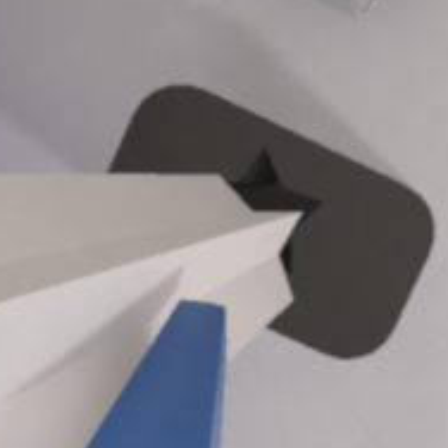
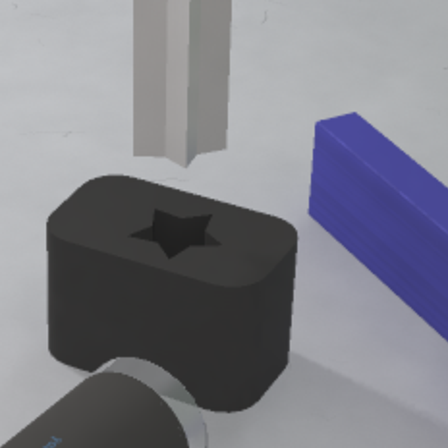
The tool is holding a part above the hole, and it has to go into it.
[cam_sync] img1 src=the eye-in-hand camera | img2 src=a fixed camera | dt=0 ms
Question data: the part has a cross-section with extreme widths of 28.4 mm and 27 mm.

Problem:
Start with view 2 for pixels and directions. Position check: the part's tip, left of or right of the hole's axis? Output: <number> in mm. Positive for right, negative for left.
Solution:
-1

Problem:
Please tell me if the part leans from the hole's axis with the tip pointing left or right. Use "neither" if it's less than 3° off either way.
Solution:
neither

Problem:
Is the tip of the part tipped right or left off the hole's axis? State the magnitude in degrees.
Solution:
1° right

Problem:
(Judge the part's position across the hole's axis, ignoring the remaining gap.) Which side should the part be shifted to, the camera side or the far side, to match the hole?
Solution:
The camera side, 7 mm.

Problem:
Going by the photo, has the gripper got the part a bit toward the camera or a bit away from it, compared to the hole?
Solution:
A bit away from the camera, 7 mm.

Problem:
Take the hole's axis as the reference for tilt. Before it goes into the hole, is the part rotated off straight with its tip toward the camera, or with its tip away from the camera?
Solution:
It's rotated with its tip toward the camera.

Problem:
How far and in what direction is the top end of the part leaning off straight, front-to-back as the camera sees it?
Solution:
2° away from the camera

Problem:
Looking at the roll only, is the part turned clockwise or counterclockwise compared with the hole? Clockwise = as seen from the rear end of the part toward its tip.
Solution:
Counterclockwise
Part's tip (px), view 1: (235, 249)
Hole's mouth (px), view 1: (257, 214)
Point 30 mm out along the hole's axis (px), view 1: (225, 216)
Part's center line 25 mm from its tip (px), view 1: (203, 262)
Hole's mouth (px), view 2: (177, 232)
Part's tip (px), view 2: (177, 145)
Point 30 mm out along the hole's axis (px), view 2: (180, 145)
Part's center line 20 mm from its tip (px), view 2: (178, 84)
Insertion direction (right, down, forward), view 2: [0.01, 0.77, 0.64]
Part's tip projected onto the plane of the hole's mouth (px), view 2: (174, 221)
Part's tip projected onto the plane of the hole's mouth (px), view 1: (262, 243)
